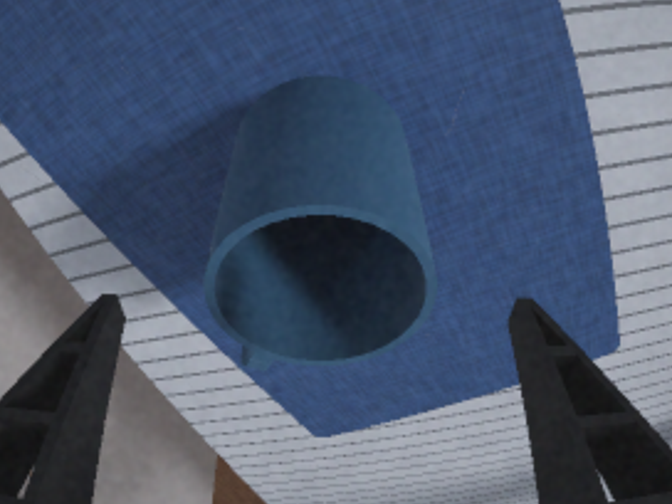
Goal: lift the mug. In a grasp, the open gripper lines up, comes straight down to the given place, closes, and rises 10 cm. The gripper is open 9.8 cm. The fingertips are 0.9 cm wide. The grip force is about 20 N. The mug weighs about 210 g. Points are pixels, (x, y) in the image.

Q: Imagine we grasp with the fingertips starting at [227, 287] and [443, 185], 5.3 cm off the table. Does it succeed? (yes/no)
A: yes
